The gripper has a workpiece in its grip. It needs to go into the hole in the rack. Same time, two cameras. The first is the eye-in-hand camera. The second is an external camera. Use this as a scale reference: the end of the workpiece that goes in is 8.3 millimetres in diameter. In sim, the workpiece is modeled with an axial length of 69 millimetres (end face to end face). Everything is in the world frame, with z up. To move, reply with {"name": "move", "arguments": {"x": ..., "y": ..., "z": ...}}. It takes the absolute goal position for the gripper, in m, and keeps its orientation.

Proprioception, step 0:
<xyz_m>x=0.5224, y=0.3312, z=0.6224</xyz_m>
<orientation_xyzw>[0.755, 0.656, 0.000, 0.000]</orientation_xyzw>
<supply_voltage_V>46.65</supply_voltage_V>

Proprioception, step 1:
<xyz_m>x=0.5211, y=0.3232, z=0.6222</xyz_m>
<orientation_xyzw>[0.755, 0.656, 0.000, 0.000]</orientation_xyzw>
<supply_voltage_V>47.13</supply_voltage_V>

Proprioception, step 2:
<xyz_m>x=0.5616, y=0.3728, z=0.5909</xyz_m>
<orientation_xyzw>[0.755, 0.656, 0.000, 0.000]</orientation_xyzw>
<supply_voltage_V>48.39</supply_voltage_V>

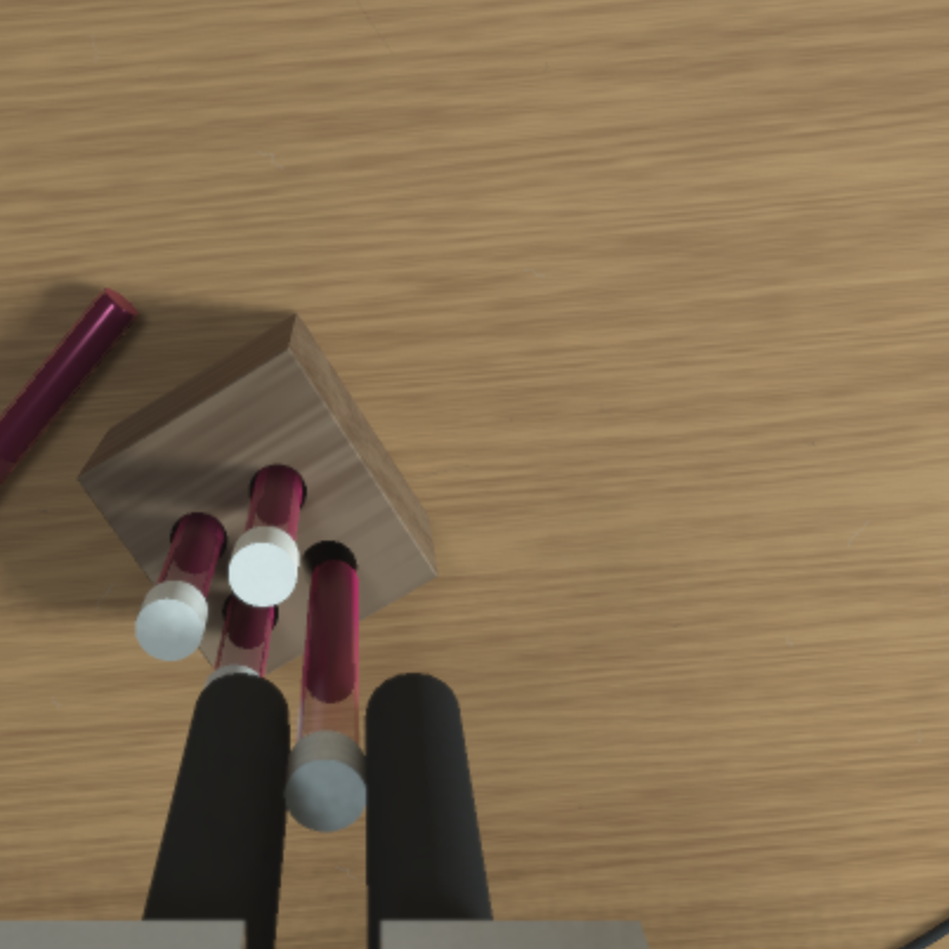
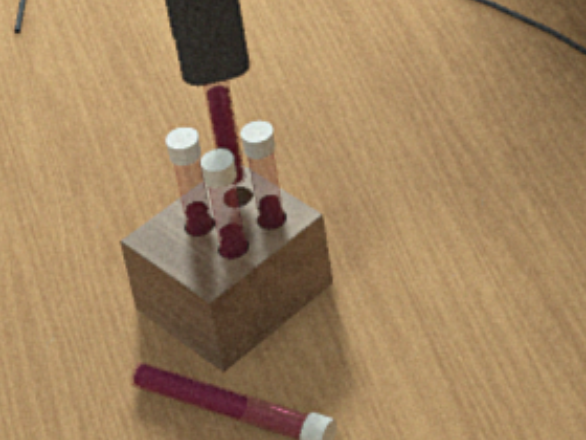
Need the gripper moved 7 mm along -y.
{"name": "move", "arguments": {"x": 0.5616, "y": 0.3658, "z": 0.5909}}
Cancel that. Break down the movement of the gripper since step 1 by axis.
x=0.0405, y=0.0496, z=-0.0313
